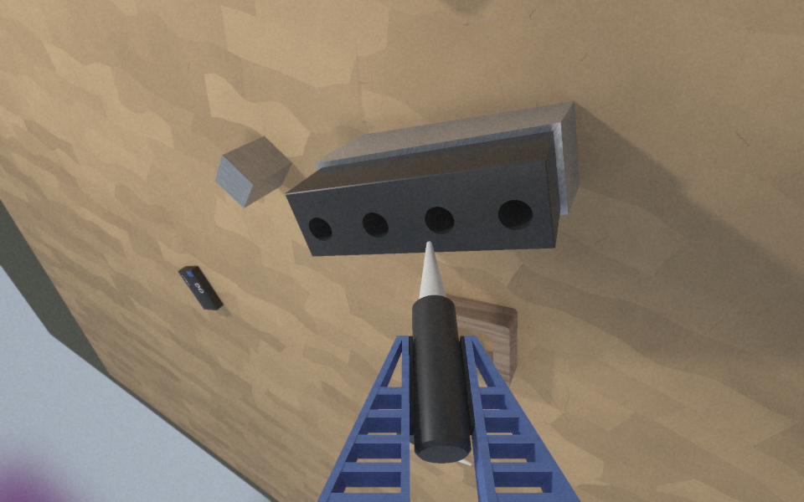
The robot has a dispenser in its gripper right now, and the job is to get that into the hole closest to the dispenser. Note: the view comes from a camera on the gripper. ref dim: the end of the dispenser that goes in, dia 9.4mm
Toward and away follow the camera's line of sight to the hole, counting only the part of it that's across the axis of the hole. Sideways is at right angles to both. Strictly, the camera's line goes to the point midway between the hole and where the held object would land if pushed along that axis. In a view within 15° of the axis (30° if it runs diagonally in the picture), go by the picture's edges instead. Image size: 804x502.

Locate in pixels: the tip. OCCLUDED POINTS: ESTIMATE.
x=429, y=243

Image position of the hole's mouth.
x=439, y=220

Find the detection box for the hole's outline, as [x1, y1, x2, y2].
[424, 206, 454, 234]

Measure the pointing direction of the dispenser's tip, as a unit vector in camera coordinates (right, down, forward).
[0.00, -0.69, 0.72]

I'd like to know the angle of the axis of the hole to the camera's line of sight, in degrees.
34

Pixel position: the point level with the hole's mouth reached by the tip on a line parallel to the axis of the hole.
x=436, y=231

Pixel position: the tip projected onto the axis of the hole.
x=432, y=231

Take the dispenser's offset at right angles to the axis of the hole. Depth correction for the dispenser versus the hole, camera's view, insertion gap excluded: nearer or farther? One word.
nearer

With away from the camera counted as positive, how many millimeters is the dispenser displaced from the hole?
5 mm

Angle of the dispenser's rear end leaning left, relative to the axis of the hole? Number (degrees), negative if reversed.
-23

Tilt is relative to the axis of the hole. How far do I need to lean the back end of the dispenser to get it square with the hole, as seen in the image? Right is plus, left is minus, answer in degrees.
-23°
